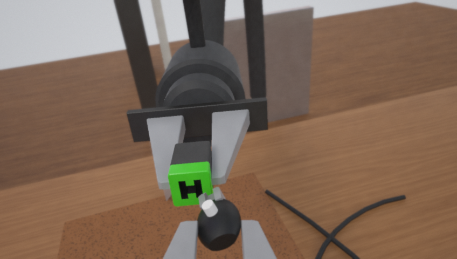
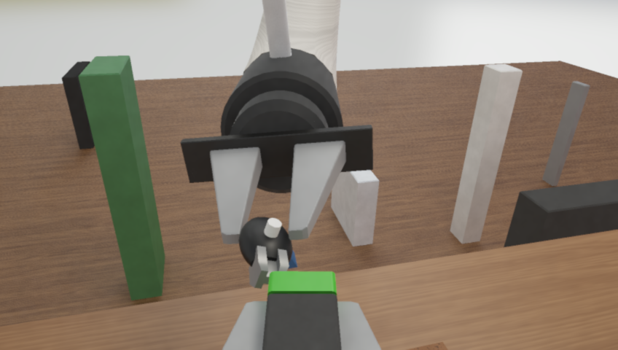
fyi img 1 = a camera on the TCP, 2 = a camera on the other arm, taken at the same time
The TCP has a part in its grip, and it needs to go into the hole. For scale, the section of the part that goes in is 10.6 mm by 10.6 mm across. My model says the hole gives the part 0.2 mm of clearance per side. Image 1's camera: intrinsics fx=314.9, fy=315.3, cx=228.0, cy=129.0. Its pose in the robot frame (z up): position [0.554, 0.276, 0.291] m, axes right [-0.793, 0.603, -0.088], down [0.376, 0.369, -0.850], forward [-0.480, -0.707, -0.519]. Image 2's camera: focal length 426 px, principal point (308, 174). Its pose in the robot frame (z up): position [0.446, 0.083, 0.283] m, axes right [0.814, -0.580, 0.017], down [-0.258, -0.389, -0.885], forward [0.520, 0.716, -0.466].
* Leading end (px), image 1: (212, 196)
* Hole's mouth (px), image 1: (190, 189)
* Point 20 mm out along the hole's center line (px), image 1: (187, 218)
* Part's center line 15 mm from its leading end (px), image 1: (217, 217)
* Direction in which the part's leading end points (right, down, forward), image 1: [-0.18, -0.43, 0.89]
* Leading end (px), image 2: (269, 280)
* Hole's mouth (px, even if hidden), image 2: (302, 293)
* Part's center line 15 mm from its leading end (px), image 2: (266, 249)
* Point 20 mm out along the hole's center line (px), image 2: (302, 250)
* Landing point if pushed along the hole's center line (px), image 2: (268, 295)
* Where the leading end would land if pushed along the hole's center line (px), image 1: (212, 188)

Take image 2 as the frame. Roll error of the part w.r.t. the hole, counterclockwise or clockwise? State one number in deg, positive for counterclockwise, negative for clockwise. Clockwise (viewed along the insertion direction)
19

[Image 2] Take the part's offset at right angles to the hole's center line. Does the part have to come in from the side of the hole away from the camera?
Yes

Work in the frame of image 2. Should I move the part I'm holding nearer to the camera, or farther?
I should move it nearer.

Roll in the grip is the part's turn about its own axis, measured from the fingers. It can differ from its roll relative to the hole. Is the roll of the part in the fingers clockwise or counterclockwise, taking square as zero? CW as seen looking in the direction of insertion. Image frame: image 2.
Counterclockwise

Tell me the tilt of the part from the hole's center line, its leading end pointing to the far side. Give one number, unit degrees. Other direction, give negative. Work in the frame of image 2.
0

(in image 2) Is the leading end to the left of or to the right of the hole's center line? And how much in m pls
0.0107 m left

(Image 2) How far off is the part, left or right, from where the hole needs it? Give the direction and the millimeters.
10.7 mm left

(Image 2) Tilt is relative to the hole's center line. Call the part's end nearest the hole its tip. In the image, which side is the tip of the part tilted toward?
Right

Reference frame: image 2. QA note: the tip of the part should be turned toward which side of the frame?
Left

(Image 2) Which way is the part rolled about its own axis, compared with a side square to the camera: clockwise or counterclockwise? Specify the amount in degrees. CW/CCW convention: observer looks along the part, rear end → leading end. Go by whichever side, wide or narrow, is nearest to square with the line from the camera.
21° counterclockwise

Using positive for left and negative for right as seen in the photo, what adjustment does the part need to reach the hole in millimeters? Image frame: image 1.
+10.7 mm
